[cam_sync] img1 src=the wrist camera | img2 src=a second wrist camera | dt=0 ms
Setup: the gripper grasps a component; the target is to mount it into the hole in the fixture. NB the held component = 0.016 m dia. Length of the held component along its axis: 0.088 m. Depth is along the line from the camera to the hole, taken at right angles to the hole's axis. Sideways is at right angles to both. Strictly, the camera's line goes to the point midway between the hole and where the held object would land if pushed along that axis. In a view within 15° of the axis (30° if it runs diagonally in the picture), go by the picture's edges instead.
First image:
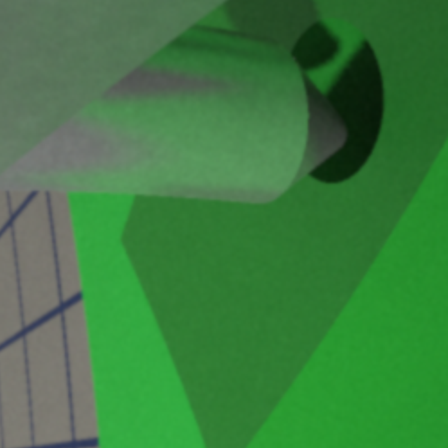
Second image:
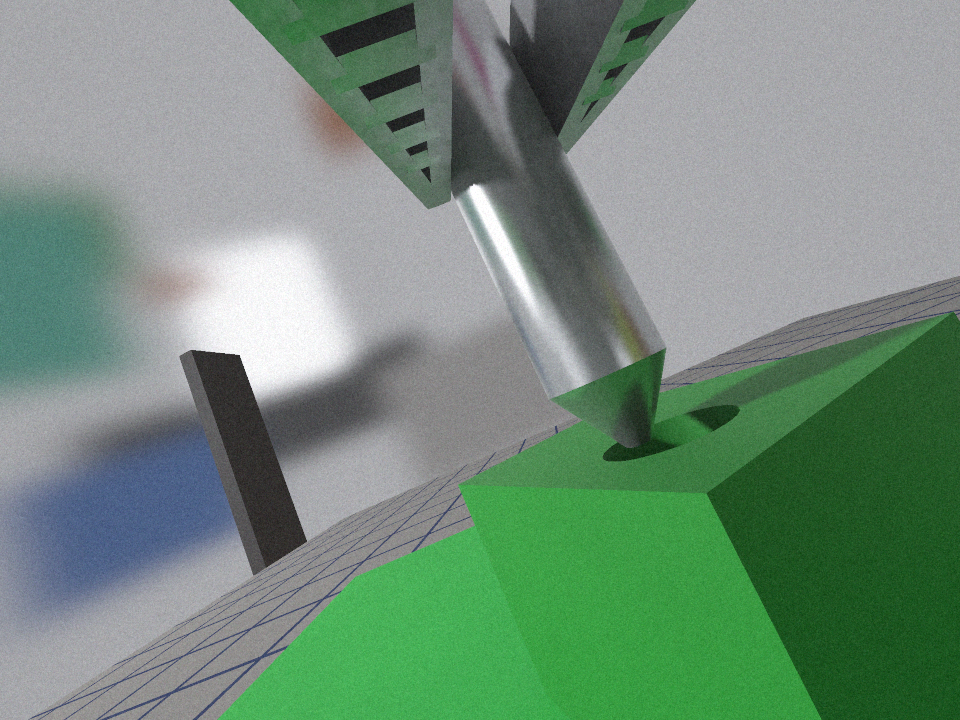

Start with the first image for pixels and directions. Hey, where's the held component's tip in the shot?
(335, 132)
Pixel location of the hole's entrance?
(329, 100)
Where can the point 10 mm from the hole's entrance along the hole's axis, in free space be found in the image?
(247, 85)
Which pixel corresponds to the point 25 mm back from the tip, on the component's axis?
(107, 102)
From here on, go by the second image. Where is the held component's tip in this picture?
(639, 442)
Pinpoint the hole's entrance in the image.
(666, 432)
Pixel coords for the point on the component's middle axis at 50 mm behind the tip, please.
(478, 117)
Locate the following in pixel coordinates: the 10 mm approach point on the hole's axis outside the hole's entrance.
(629, 360)
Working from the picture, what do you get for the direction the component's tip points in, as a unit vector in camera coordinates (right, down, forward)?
[0.41, 0.90, -0.13]
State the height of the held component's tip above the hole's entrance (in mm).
0.2 mm
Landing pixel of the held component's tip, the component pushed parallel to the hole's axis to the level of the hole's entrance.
(639, 443)
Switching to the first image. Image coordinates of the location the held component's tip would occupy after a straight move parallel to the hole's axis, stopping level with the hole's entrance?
(337, 132)
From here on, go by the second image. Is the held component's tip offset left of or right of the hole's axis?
left
